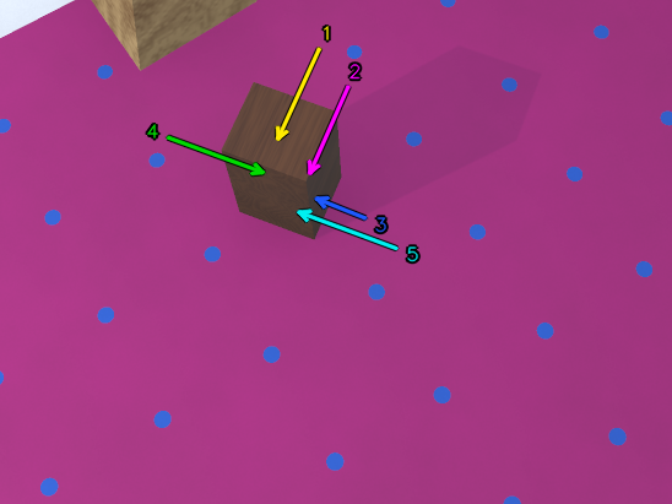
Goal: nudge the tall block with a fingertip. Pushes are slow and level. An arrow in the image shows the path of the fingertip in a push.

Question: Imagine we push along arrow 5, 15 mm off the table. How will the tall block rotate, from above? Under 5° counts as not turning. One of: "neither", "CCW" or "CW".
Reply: CW
